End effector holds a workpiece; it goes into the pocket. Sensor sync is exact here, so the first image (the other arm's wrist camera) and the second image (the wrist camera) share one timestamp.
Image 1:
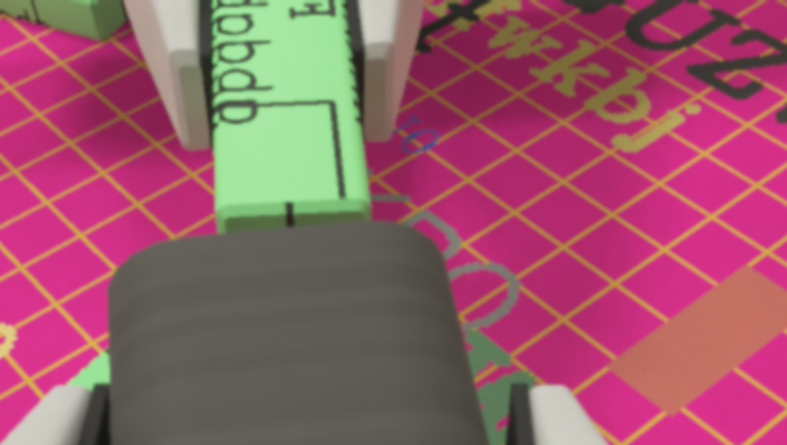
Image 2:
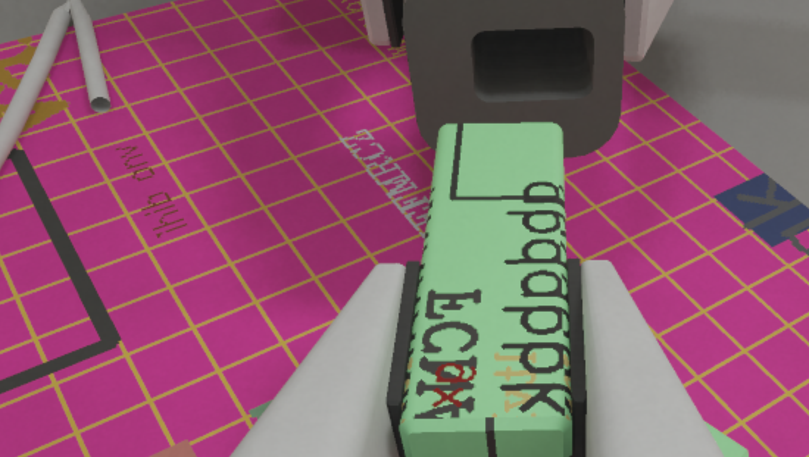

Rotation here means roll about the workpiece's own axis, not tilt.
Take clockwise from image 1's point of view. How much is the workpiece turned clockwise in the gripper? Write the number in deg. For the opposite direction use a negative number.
0.0
